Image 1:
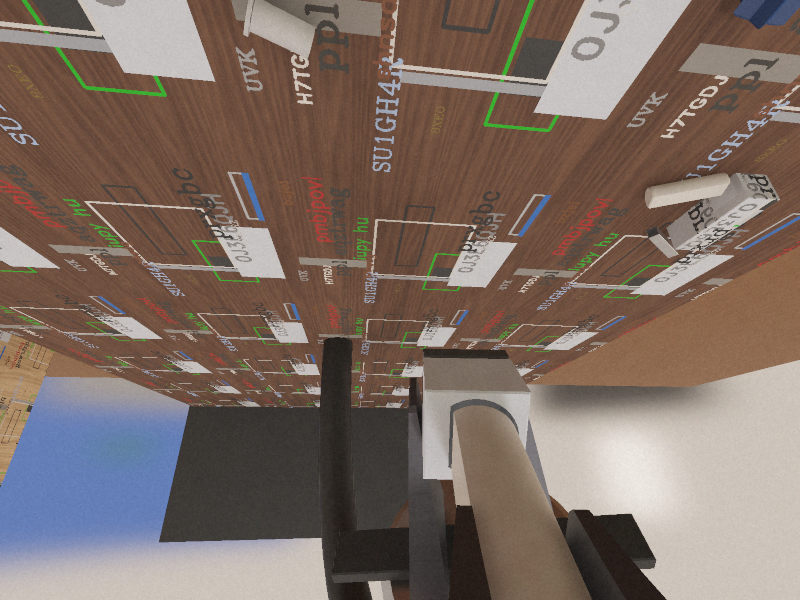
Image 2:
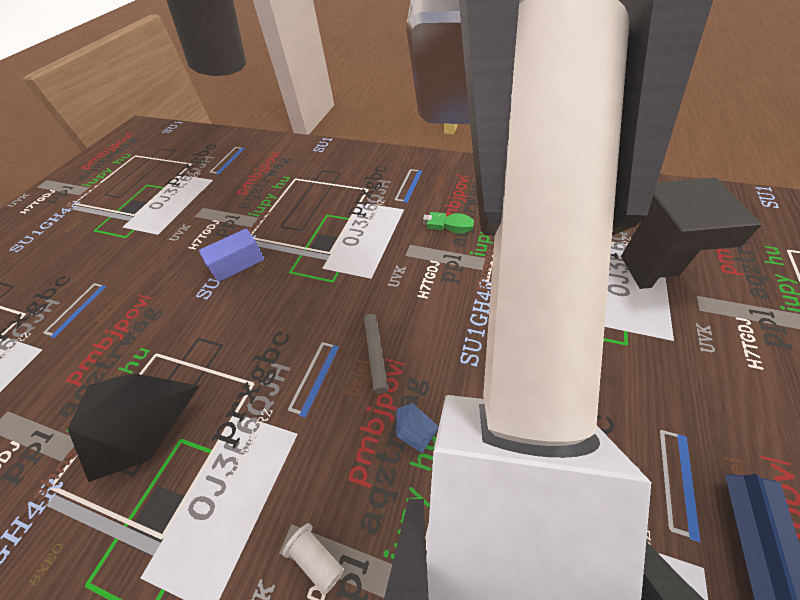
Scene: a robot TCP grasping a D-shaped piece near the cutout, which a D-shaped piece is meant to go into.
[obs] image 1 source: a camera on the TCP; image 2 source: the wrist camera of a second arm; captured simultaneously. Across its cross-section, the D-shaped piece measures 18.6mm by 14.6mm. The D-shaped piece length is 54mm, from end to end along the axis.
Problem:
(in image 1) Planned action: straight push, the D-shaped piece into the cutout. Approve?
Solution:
Yes. It's lined up and straight, so push it straight in.
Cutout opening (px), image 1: (475, 438)
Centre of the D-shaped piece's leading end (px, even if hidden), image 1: (475, 440)
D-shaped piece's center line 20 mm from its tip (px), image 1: (493, 510)
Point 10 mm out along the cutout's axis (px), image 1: (482, 468)
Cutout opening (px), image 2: (522, 425)
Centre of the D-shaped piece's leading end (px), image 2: (522, 420)
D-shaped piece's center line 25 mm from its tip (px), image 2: (535, 246)
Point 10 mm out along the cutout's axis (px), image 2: (527, 356)
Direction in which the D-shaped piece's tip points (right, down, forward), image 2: [-0.06, 1.00, 0.04]
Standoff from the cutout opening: 0.7 mm
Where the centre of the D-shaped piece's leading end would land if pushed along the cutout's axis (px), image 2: (522, 425)
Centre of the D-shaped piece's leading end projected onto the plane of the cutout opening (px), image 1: (475, 438)
